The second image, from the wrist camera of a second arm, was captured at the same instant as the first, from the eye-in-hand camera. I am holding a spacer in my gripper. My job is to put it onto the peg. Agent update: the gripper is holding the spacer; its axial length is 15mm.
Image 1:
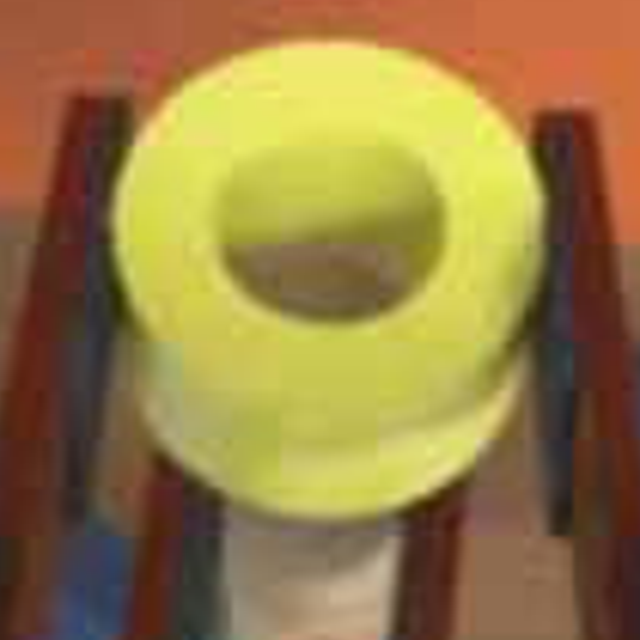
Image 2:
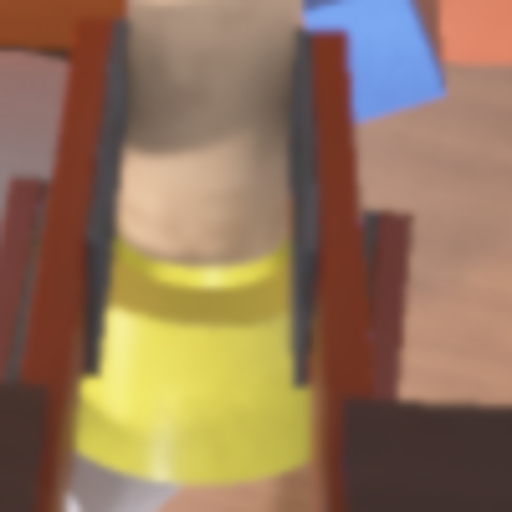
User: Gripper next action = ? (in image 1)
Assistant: It's lined up and straight, so push it straight on.
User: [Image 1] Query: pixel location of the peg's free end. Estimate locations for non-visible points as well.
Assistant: (322, 346)
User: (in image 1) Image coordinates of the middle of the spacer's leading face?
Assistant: (323, 333)
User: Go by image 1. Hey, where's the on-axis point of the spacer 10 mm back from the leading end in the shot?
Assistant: (327, 258)
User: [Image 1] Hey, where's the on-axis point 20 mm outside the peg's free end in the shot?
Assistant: (327, 192)
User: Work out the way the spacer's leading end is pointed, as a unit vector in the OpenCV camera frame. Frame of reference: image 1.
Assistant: [-0.03, 0.54, 0.84]
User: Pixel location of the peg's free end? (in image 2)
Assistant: (202, 228)
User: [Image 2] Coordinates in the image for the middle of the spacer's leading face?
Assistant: (201, 242)
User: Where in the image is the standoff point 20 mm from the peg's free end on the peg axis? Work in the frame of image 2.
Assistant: (191, 433)
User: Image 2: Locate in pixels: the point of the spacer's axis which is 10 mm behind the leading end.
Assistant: (195, 346)
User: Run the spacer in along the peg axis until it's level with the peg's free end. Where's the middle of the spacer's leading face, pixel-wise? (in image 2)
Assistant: (202, 226)
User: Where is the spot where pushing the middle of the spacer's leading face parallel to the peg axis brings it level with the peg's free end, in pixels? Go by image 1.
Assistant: (323, 343)
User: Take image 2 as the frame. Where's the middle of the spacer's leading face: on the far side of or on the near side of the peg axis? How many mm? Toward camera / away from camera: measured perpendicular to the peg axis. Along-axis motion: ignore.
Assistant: 0 mm
